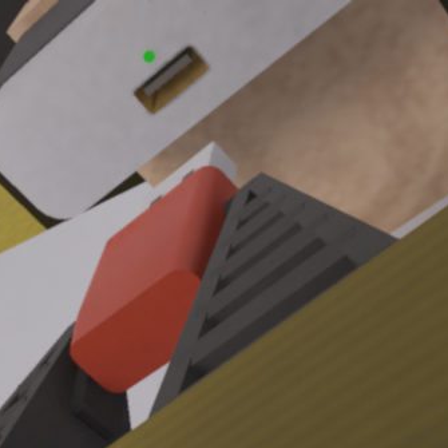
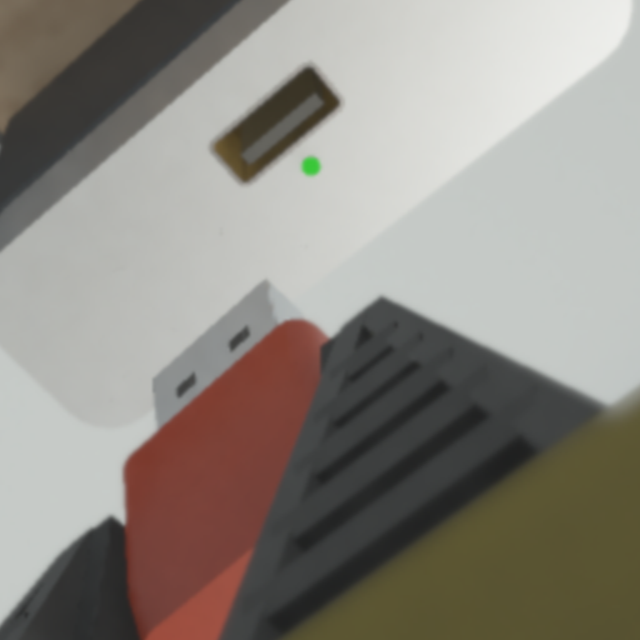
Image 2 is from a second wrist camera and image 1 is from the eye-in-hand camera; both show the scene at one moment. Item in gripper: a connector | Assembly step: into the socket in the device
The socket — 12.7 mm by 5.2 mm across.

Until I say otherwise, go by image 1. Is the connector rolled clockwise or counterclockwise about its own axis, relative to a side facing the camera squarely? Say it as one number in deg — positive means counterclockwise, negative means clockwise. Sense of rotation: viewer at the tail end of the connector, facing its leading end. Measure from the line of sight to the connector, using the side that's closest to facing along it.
-33.5
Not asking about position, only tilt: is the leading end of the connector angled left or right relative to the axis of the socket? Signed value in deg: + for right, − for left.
4.9
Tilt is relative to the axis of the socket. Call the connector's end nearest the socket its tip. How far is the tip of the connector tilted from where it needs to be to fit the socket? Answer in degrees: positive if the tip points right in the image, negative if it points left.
+4.9°
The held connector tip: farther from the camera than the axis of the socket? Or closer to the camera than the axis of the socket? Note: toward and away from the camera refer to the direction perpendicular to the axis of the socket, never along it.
Closer
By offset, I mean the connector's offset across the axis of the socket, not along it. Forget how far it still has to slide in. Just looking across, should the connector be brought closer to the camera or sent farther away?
farther away
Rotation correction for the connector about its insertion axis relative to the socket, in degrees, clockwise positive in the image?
+2.1
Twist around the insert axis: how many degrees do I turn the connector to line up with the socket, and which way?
2.1°, clockwise
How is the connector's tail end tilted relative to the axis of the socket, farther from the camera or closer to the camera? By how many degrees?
Farther, 0.9°
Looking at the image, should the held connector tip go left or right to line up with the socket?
Left
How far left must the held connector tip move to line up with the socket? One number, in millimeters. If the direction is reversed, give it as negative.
4
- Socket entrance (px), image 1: [170, 81]
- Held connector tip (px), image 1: [189, 181]
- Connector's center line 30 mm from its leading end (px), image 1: [152, 314]
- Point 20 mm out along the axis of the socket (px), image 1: [163, 127]
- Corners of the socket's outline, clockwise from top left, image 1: [131, 92], [189, 44], [210, 68], [152, 115]
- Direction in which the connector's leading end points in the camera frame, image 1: [0.12, -0.56, 0.82]
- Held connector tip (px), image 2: [227, 347]
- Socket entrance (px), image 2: [276, 125]
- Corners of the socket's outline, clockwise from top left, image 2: [210, 146], [309, 63], [343, 103], [244, 184]
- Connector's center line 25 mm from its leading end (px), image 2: [260, 524]
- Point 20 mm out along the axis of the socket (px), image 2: [281, 199]
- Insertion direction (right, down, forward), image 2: [-0.01, -0.55, 0.83]
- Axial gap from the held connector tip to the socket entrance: 44 mm
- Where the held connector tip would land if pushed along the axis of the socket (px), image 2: [229, 150]
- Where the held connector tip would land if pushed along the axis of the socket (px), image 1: [198, 66]
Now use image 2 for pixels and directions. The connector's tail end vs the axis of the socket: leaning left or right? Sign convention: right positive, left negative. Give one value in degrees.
5.0
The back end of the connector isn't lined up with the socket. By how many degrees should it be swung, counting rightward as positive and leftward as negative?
-5.0°
